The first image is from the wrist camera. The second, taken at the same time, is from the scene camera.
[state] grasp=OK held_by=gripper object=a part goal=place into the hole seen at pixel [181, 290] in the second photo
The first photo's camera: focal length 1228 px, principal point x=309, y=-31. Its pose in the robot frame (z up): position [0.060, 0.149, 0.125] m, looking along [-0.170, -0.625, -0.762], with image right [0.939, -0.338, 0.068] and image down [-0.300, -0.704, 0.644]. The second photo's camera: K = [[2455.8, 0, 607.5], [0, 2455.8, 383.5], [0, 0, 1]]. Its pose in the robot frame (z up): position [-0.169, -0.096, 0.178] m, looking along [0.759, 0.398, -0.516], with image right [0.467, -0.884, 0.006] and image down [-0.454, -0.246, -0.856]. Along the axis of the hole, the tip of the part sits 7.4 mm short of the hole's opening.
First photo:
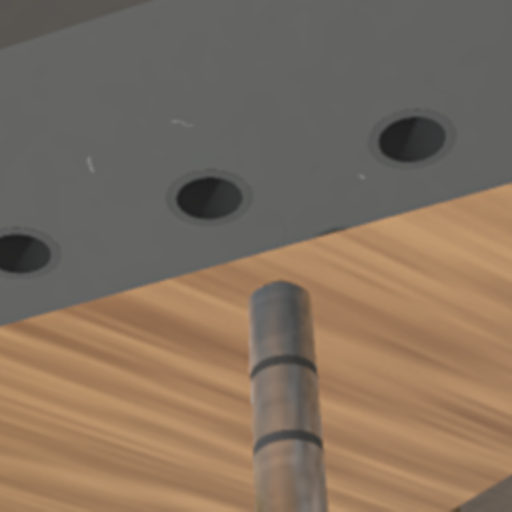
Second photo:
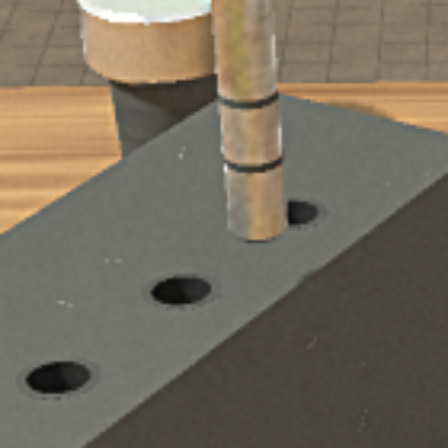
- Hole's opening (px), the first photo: x=209, y=198
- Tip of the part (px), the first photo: x=279, y=293
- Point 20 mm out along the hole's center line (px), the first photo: x=210, y=374
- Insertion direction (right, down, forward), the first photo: [-0.07, -0.64, 0.76]
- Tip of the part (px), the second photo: x=259, y=234
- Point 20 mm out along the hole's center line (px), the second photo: x=165, y=128
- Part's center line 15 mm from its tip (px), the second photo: x=249, y=110
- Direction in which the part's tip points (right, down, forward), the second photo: [-0.01, 0.86, 0.52]
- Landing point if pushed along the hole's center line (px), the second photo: x=263, y=292
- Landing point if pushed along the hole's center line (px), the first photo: x=275, y=234

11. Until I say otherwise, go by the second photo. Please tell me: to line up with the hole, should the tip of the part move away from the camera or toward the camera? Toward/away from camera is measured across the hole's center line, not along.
Away

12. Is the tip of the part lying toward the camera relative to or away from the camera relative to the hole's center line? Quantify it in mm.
2 mm toward

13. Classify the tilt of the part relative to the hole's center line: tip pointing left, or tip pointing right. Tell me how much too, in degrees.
0°

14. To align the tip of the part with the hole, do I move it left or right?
Left

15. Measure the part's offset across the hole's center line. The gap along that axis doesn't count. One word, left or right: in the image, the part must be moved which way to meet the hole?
left

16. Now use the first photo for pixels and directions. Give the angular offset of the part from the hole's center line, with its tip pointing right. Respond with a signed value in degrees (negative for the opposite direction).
0
